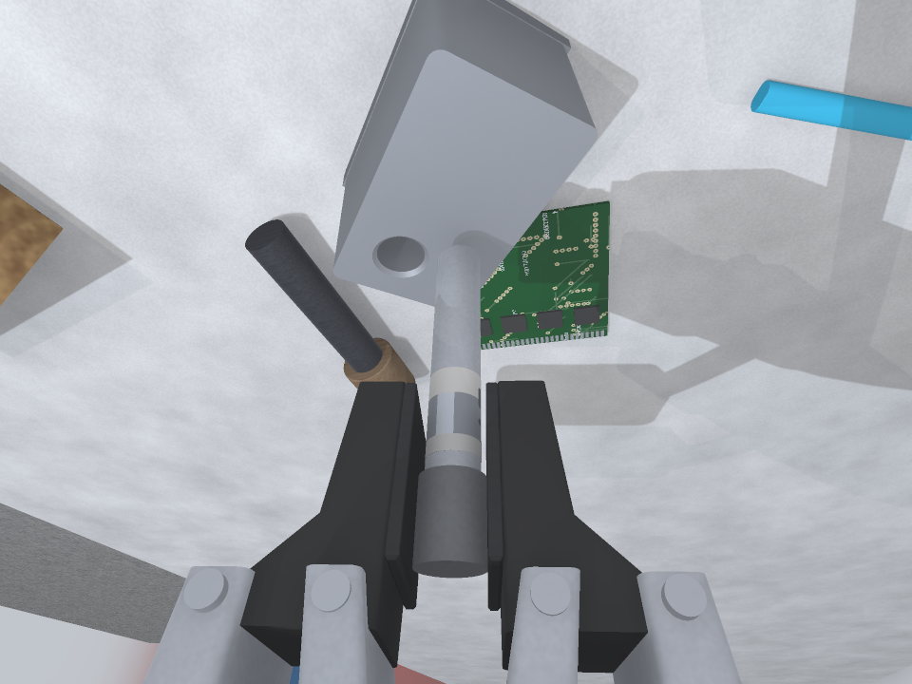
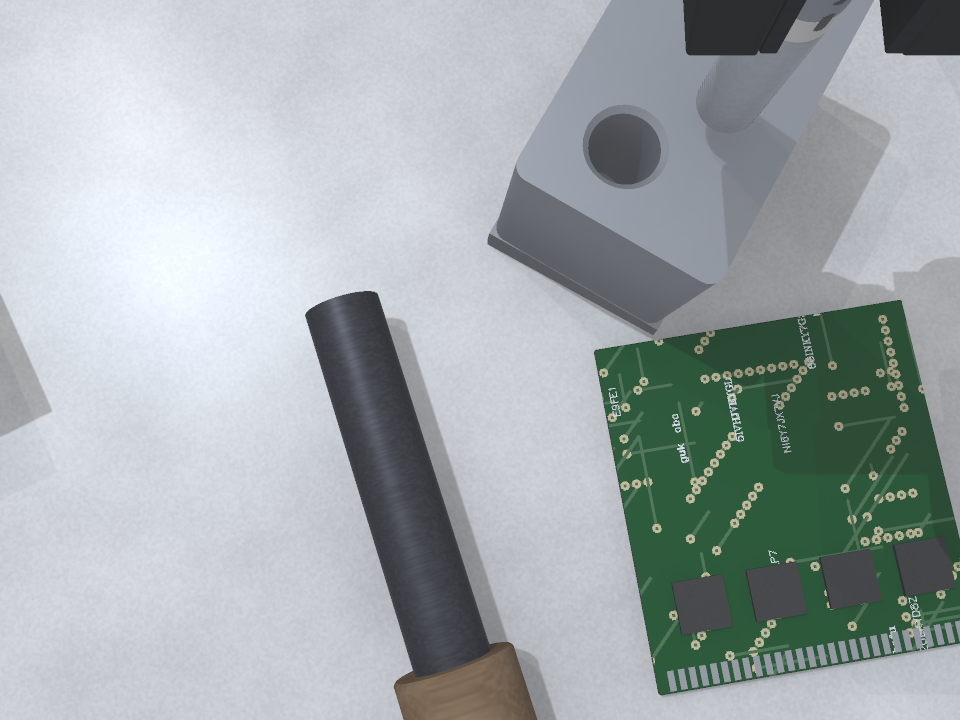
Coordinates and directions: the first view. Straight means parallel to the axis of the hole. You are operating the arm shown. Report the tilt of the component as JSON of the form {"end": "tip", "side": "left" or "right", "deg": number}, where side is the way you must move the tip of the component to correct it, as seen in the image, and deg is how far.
{"end": "tip", "side": "left", "deg": 4}
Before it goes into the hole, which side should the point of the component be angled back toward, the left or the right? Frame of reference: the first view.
It should be angled back toward the left.
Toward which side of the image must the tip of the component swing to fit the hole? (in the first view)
Left
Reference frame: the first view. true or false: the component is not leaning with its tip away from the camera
true
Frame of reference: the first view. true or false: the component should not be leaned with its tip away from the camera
false
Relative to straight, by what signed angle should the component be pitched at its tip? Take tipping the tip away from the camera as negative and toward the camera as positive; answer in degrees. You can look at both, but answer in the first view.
-2°
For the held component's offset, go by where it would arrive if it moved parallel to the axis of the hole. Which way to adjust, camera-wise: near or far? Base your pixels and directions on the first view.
Far.
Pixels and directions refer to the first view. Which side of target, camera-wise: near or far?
Near.
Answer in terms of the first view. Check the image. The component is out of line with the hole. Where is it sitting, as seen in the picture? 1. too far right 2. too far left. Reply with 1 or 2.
1
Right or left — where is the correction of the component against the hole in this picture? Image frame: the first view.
Left
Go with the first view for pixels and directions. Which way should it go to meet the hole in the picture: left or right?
Left
